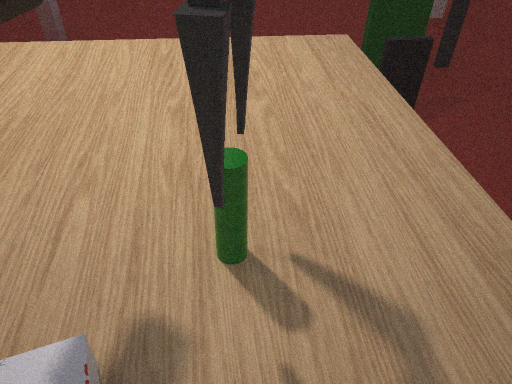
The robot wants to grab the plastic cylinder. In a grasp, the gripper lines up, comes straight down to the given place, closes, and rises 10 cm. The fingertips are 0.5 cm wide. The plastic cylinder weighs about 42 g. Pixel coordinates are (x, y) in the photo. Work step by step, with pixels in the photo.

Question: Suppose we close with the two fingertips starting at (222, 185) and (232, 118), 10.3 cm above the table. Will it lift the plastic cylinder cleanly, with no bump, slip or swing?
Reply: Way in: clear.
Between the pads: nothing. They close 0.9 cm short of it.
Answer: No.
